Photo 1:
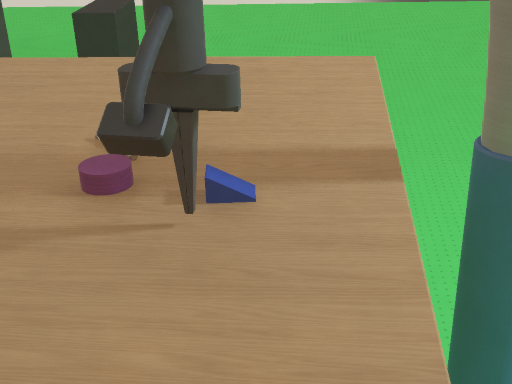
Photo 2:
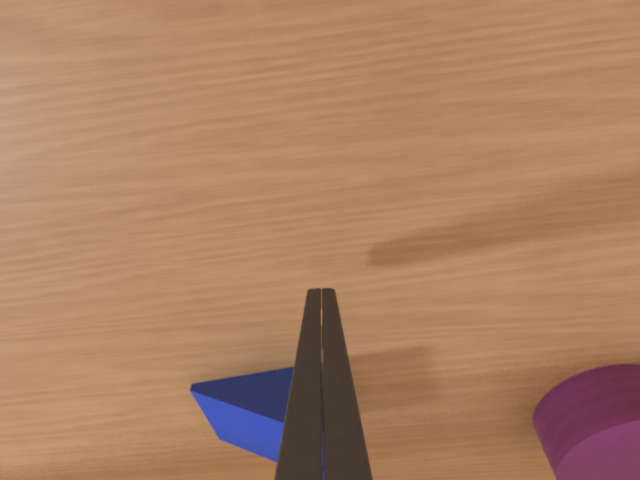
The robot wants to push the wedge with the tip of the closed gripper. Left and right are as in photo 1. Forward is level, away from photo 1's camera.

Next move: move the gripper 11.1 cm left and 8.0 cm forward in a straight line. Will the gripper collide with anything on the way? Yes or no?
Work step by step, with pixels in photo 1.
Path of the gripper's tip: (190, 212) to (87, 178)
Height above the table: 1.2 cm to 1.2 cm
After 10.4 cm, a finger hits the cylinder at (106, 174).
Answer: Yes
